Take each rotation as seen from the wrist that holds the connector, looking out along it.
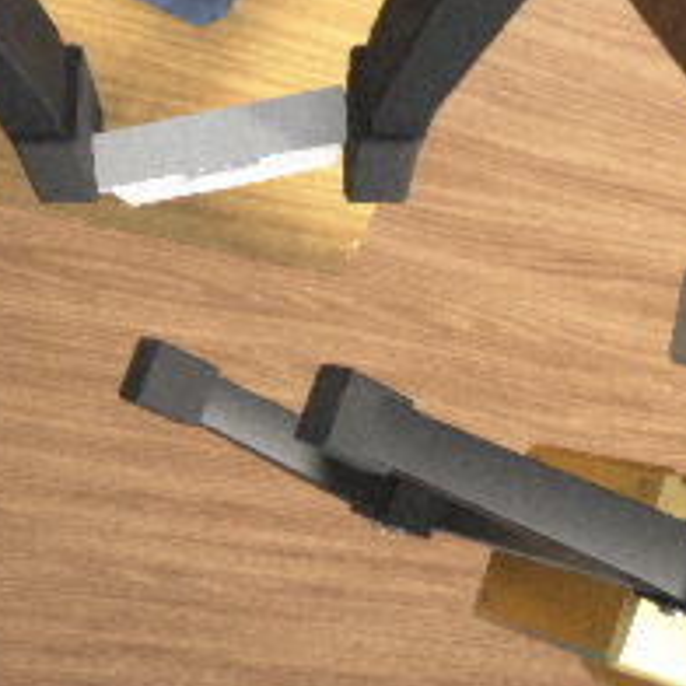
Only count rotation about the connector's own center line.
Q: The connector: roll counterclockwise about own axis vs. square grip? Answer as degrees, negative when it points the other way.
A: +11

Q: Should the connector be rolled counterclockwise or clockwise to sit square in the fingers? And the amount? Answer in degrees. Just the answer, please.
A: clockwise, 11°
